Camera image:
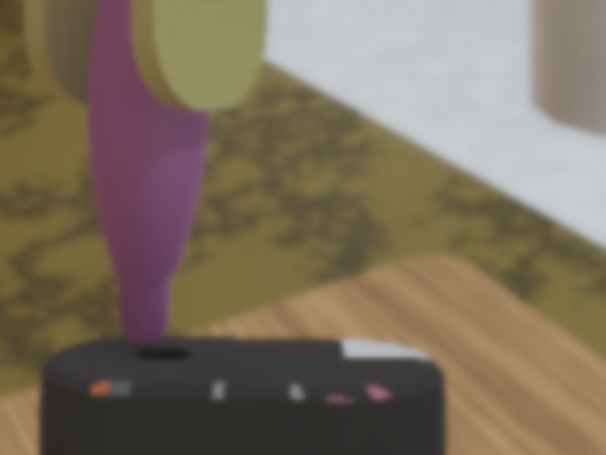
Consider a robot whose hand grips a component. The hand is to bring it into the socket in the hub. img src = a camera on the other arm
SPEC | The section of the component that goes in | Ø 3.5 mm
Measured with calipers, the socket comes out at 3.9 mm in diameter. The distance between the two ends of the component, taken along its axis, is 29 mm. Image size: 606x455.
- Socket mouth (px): [163, 354]
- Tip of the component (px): [143, 338]
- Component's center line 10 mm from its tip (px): [146, 194]
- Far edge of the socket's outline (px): [163, 347]
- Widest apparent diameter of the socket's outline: 56 px
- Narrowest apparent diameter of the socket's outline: 13 px
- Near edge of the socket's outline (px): [163, 360]
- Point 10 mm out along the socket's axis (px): [165, 206]
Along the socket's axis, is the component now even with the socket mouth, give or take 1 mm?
Yes
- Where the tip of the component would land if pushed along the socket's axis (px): [143, 349]
